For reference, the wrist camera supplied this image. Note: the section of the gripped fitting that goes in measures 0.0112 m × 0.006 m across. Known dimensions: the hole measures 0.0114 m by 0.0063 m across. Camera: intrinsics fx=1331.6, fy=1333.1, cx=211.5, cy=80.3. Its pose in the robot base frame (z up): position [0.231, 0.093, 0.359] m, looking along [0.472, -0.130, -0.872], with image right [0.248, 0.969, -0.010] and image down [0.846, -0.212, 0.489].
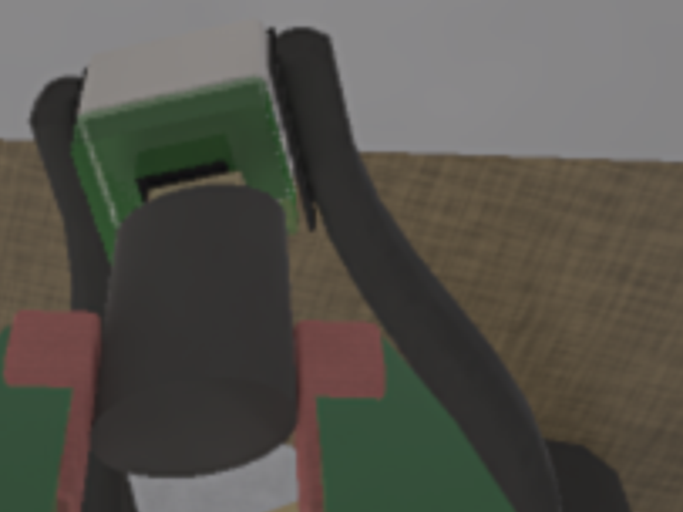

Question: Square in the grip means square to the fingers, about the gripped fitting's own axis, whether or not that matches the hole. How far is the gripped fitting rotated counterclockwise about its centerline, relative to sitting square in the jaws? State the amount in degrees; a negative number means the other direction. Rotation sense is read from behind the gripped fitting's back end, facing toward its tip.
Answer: 16
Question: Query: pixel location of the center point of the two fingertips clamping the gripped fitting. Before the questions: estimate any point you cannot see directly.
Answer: [196, 340]
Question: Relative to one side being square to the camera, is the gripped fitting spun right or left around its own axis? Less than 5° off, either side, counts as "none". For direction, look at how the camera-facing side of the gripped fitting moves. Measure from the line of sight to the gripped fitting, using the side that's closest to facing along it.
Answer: Left
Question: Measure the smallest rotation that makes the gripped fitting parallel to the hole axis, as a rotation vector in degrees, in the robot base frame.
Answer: [0, 0, 0]
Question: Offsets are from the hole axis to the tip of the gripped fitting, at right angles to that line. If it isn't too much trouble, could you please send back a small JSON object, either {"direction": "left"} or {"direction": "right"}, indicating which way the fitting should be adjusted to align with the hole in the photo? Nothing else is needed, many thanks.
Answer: {"direction": "left"}
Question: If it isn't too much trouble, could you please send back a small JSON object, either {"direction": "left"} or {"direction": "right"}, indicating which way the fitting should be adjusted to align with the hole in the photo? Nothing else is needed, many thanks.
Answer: {"direction": "left"}
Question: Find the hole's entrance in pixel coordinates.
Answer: [186, 189]
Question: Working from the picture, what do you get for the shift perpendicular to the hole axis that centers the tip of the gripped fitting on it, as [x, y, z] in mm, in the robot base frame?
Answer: [-0.3, -1.9, 0.0]
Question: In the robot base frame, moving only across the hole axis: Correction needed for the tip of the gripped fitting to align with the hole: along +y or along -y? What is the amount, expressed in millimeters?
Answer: -y, 2 mm
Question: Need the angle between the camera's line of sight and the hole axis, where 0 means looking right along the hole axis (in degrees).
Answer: 33°
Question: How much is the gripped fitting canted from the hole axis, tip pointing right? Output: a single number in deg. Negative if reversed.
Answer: 0
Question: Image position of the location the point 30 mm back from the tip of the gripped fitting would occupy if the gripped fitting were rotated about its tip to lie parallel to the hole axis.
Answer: [195, 368]
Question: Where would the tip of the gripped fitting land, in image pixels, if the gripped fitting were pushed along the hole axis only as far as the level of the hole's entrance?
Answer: [201, 188]
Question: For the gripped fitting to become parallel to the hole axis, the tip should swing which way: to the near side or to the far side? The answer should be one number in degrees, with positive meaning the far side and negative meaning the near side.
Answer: 0
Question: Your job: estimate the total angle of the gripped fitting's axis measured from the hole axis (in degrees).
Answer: 0°
